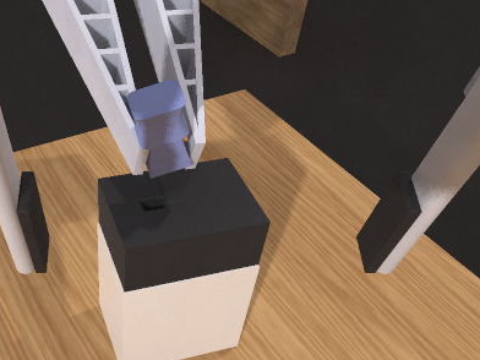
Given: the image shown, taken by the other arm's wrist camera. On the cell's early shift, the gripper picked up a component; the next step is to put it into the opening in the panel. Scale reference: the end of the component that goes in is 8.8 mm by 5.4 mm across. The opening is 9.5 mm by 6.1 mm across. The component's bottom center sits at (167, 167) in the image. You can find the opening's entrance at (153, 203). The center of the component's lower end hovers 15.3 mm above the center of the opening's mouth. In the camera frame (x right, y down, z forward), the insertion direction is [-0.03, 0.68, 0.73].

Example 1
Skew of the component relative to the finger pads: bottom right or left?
Right
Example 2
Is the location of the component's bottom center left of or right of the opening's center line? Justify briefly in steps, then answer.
Bottom at (167, 167), opening at (153, 203)
Gap along the axis ≈ 15.3 mm
Pushed straight in, it lands at (165, 199)
Its miss has a component of 10.7 px right
Scale that way ≈ 2.62 px/mm
Offset = 10.7 / 2.62 = 4.1 mm
So: Right
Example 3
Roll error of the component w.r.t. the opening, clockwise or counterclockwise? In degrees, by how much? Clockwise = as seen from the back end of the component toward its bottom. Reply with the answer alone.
3 degrees clockwise
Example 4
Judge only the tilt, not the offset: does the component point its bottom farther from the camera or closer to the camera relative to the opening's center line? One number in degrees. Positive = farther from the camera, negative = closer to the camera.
18
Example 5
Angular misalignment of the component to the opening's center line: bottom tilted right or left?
Right
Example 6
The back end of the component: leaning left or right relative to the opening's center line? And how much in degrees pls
9 degrees left
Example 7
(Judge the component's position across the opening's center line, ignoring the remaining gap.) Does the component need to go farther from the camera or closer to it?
Closer to the camera, by 3.1 mm.
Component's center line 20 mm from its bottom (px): (161, 132)
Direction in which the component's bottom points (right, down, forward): [0.15, 0.43, 0.89]
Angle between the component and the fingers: 85 degrees
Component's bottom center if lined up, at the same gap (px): (156, 171)
